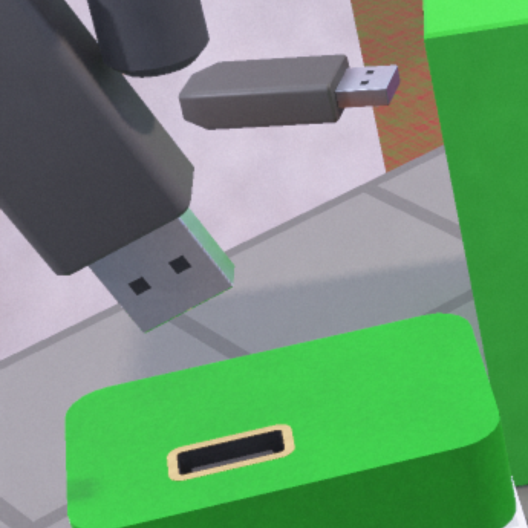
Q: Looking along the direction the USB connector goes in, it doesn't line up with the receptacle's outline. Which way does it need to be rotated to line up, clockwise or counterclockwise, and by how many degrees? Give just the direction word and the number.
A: counterclockwise 8
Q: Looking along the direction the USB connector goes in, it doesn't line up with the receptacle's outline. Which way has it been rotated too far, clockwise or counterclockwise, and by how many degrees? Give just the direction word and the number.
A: clockwise 8
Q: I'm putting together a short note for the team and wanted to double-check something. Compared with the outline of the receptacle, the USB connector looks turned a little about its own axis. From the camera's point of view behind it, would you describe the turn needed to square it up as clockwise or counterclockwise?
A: Counterclockwise
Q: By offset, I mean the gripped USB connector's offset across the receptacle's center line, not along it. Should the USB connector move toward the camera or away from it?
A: away
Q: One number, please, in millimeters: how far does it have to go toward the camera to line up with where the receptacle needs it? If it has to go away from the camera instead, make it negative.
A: -3 mm
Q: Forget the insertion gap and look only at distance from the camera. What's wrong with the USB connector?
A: Too close to the camera.
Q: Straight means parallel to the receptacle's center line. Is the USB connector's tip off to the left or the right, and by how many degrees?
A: The right, 22°
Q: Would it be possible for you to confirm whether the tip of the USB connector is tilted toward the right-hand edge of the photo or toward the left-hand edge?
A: It is tilted toward the right-hand edge.
